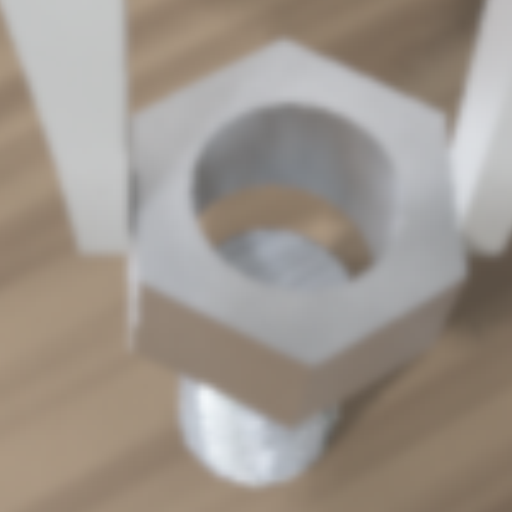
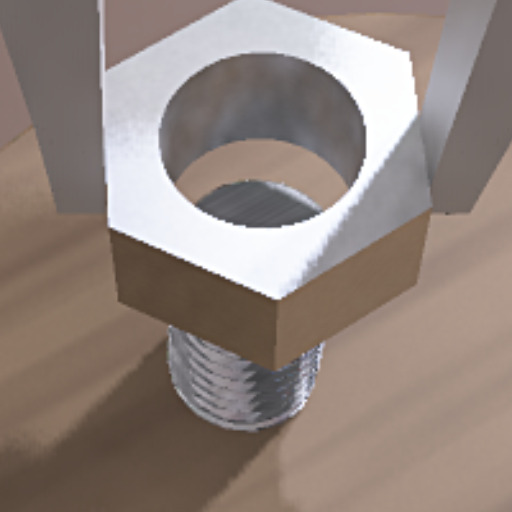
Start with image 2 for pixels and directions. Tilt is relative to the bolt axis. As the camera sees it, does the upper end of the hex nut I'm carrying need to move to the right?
Yes
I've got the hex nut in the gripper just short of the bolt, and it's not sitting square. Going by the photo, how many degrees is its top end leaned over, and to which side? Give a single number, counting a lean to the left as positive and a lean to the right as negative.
3°
